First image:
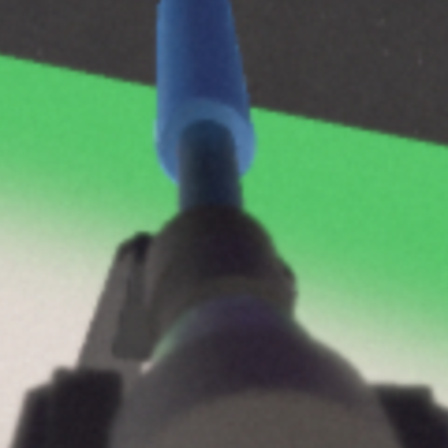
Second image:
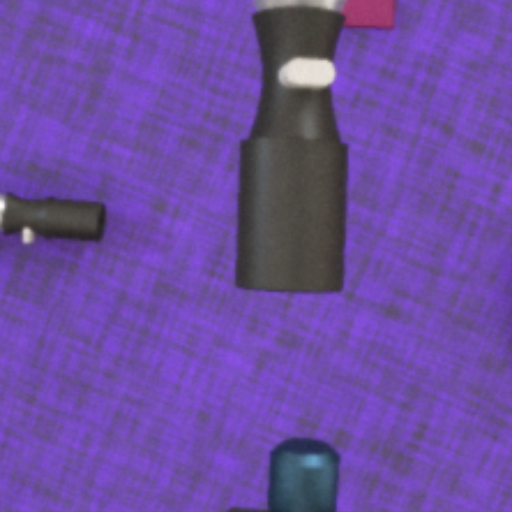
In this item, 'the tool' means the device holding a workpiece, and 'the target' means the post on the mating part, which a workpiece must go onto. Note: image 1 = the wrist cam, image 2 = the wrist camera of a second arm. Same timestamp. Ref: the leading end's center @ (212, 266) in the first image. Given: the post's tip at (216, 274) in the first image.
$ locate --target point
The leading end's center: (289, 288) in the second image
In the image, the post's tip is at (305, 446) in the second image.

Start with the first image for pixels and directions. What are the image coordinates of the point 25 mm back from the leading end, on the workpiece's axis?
(225, 332)

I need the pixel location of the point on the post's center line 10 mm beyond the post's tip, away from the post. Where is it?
(219, 306)

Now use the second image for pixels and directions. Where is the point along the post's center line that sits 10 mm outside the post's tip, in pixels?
(310, 370)

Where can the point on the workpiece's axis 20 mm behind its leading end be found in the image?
(294, 133)

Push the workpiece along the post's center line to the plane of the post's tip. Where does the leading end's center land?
(282, 426)

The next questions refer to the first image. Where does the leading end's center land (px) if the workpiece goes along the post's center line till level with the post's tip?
(208, 210)

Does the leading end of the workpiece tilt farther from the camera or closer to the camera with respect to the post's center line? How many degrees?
7° farther

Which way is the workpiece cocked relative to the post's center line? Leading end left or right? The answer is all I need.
Left

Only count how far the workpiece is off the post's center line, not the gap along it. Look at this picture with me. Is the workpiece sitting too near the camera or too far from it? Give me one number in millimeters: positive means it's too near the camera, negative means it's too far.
+8.2 mm

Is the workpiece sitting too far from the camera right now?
No
